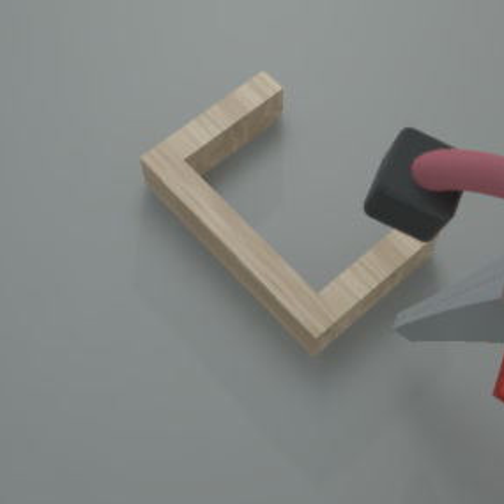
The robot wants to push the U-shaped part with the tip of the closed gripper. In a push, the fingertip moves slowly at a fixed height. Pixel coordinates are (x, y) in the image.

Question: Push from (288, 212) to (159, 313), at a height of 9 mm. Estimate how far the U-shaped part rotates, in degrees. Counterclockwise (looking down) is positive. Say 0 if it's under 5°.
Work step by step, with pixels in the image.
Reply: In the image, it goes mostly left.
The center of mass is at (268, 220). Projected to the push's height, it's at (268, 225).
The push's line passes through the center of mass.
Pushing left, through the center of mass, slides it with almost no turn.
Answer: 0
